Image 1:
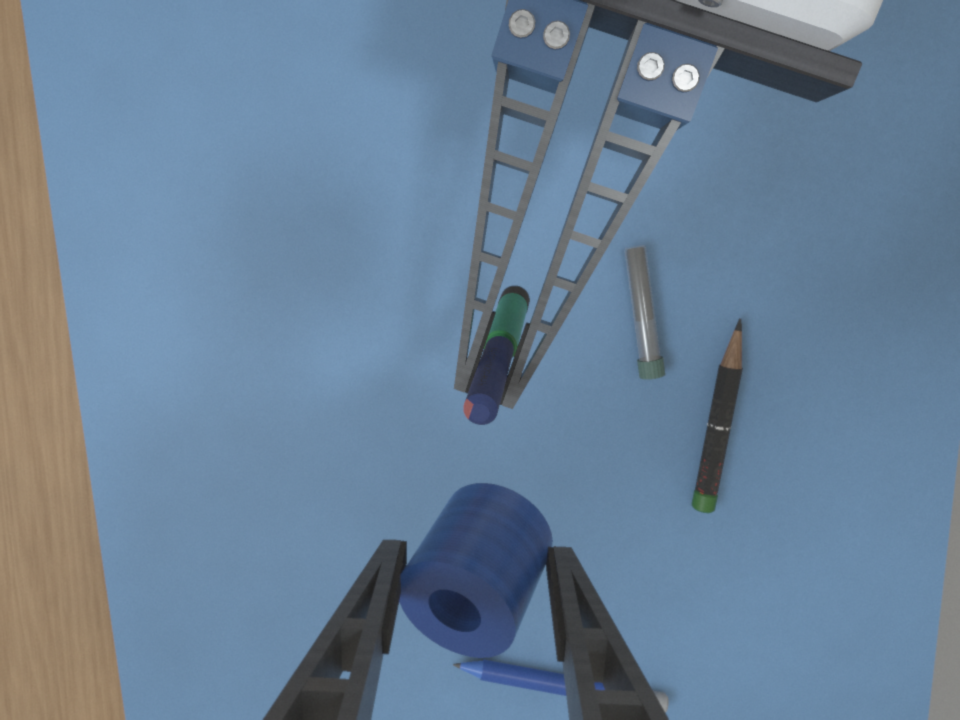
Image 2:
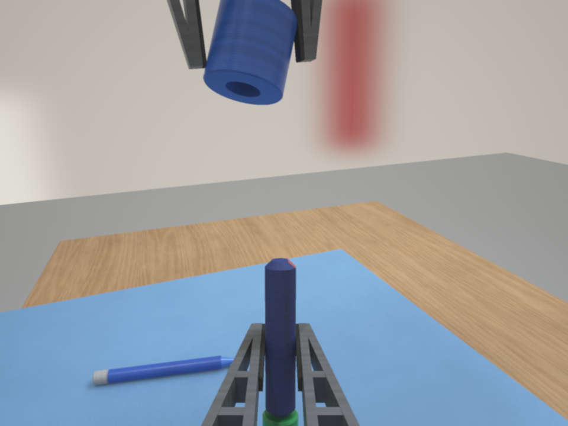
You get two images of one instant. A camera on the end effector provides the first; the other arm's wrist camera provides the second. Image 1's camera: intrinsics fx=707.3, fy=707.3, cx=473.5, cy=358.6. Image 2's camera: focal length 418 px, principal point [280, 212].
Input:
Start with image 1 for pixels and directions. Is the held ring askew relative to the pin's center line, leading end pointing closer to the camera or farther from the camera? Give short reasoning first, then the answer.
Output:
Leading end at [498, 527]
10 mm back along its center line: [476, 569]
If it were straight, that would be at [491, 565]
The difference has a component of 9.3 px farther from the camera
At about 5.06 px/mm, that's 9.3 / 5.06 = 1.8 mm
Its back end leans asin(1.8 / 10) = 10° that way, so its leading end points closer to the camera
So: closer
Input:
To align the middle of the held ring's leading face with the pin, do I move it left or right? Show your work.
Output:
Leading end at [498, 527], pin at [479, 412]
Gap along the axis ≈ 42.1 mm
Pushed straight on, it lands at [520, 417]
Its miss has a component of 40.4 px right
Scale that way ≈ 4.42 px/mm
Offset = 40.4 / 4.42 = 9.1 mm
So: left
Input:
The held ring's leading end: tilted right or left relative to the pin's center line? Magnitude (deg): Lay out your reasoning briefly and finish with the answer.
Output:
Leading end at [498, 527]
10 mm back along its center line: [476, 569]
If it were straight, that would be at [491, 565]
The difference has a component of 13.1 px left
At about 6.31 px/mm, that's 13.1 / 6.31 = 2.1 mm
Its back end leans asin(2.1 / 10) = 12° that way, so its leading end points right
So: right, 12 degrees
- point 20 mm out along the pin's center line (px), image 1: [465, 456]
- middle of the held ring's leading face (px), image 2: [243, 89]
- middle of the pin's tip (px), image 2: [280, 259]
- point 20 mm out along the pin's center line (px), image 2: [280, 181]
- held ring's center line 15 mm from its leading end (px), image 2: [255, 30]
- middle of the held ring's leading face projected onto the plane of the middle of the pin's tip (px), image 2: [244, 262]
